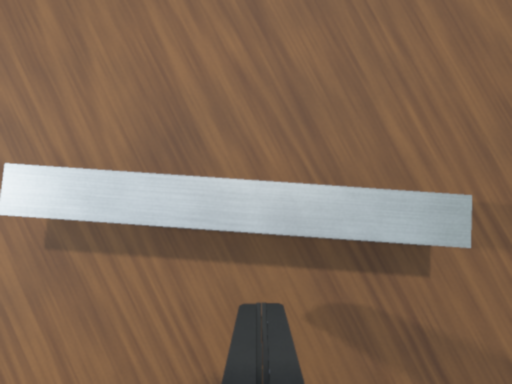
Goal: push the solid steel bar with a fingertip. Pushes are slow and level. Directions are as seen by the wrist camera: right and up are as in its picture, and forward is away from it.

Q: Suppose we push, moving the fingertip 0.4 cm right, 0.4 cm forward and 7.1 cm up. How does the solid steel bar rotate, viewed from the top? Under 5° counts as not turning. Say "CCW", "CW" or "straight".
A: CCW
